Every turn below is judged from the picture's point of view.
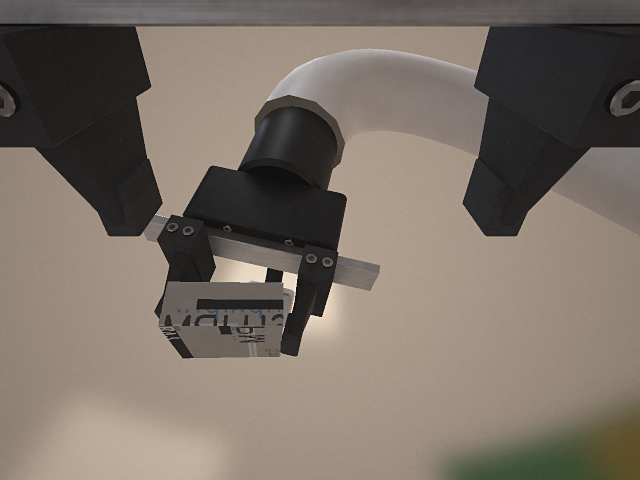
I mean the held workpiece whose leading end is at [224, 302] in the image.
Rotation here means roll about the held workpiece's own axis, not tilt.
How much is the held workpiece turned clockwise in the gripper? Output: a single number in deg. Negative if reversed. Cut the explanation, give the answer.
-14

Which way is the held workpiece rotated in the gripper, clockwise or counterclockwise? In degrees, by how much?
14 deg counterclockwise
